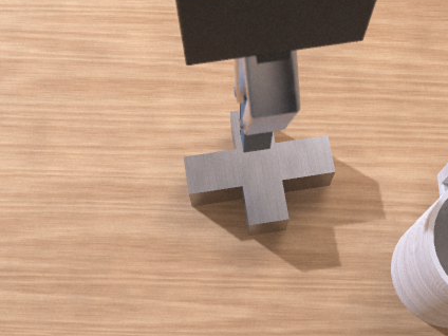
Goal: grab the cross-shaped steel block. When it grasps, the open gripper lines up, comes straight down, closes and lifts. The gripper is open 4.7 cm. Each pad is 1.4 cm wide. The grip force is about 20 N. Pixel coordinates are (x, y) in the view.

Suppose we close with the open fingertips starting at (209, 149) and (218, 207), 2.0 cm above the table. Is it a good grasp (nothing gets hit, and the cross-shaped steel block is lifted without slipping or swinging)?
No
